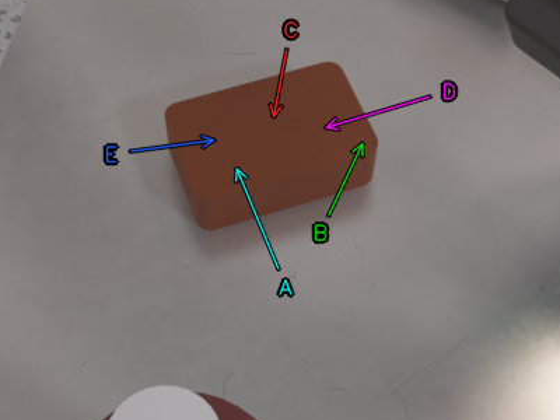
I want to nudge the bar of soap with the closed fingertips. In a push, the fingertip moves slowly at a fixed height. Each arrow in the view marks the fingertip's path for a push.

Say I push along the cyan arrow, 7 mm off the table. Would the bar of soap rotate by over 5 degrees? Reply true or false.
true
